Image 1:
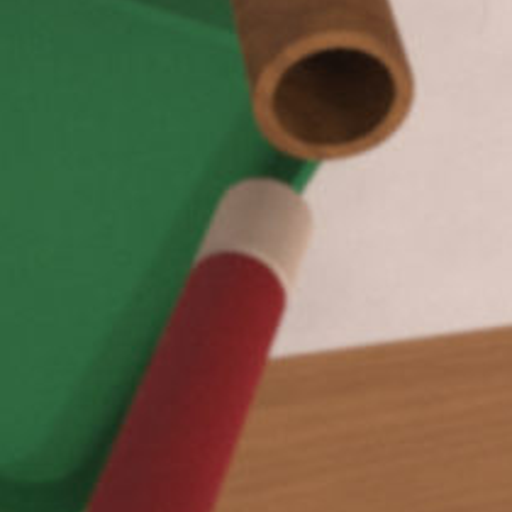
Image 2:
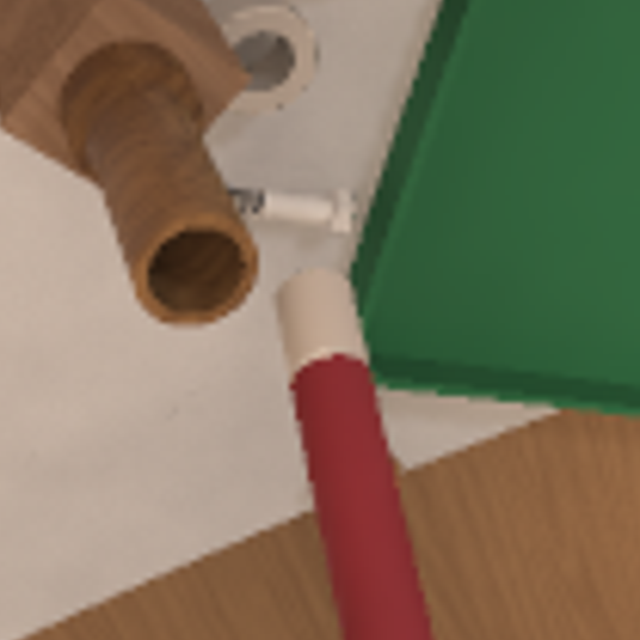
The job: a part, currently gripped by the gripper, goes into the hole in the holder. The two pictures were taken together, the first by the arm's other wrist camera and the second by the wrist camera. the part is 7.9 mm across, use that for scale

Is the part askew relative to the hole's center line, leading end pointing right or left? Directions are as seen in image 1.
Right
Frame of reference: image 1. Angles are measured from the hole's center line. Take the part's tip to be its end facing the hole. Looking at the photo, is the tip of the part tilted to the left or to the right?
To the right.
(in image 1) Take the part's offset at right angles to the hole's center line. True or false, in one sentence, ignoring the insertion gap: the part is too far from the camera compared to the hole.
True, it is too far from the camera.
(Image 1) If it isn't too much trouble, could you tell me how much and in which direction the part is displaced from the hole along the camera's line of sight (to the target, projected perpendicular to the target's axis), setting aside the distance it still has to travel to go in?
9 mm away from the camera
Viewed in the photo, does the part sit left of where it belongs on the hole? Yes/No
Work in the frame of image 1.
Yes
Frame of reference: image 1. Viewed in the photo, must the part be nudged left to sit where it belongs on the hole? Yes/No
No
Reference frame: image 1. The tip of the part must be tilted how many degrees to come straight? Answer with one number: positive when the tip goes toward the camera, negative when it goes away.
+12°
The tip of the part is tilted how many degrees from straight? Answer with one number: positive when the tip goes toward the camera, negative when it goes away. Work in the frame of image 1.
-12°
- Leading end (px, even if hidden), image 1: (267, 214)
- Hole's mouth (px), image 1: (333, 97)
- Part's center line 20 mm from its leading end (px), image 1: (214, 349)
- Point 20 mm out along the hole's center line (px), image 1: (376, 259)
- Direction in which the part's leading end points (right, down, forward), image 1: [0.34, -0.48, 0.81]
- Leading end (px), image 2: (311, 288)
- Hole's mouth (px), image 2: (196, 271)
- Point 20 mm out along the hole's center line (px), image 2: (237, 369)
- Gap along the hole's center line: 1 mm
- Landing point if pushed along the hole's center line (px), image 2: (308, 283)
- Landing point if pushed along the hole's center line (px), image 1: (266, 205)
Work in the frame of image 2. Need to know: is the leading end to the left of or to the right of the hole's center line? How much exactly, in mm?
Right, 10 mm
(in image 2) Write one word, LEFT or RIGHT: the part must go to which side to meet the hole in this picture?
LEFT
